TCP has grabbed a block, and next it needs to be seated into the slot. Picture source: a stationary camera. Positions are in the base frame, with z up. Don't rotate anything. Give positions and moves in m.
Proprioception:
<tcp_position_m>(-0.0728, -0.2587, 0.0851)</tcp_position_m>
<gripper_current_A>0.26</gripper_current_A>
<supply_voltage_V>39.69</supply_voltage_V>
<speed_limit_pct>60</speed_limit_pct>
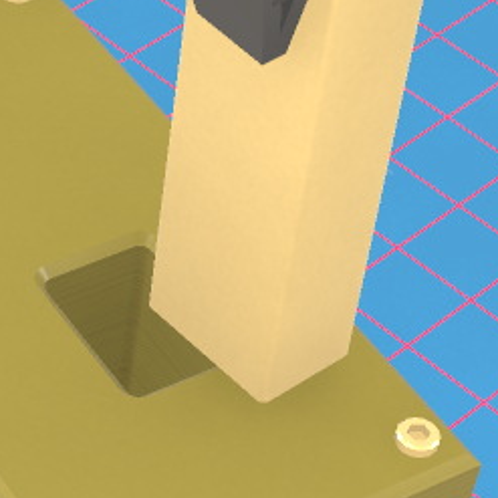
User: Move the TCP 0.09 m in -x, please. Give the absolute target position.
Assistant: (-0.1628, -0.2587, 0.0851)

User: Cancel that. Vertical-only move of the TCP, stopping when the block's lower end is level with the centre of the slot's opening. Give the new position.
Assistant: (-0.0728, -0.2587, 0.0834)
